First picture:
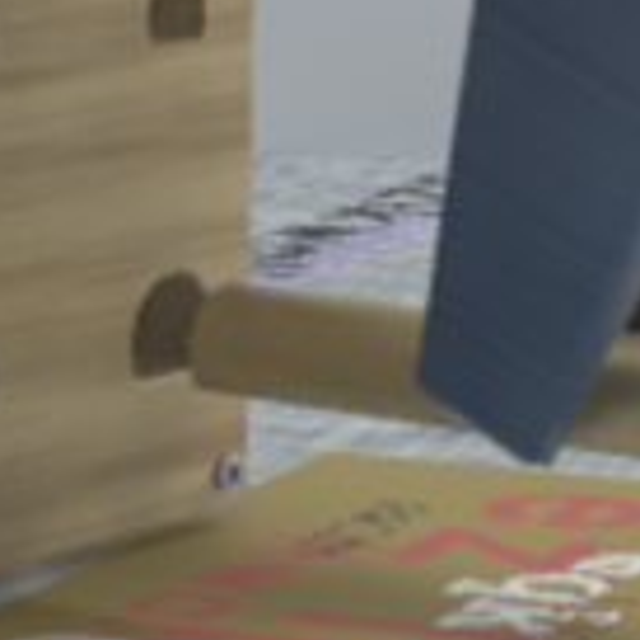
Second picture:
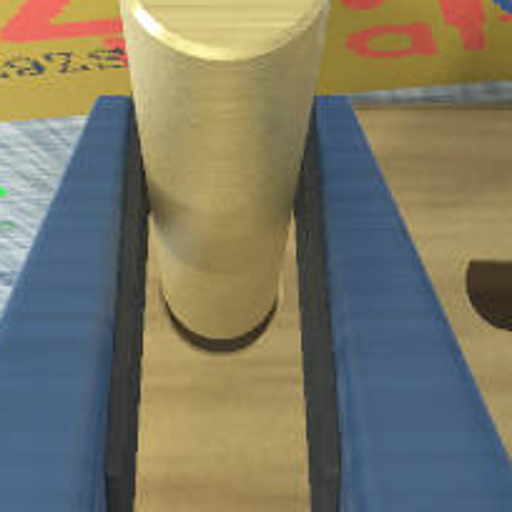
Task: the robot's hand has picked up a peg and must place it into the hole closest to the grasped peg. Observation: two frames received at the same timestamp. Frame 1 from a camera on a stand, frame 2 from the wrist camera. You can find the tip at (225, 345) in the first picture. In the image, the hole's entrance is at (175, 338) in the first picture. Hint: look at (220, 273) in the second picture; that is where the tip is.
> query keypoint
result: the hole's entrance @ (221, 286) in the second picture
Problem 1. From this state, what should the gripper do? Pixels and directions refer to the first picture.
It's lined up and straight, so slide it straight in.
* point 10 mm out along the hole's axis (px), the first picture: (245, 348)
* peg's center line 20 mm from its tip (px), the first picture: (372, 367)
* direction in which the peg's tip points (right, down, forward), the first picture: [-0.70, -0.24, 0.67]
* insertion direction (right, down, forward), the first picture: [-0.70, -0.24, 0.67]
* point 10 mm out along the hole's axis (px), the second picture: (221, 268)
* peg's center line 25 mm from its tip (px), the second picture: (221, 219)
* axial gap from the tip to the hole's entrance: 7.1 mm
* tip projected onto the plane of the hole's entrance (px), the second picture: (220, 286)
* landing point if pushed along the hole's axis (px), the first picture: (176, 338)
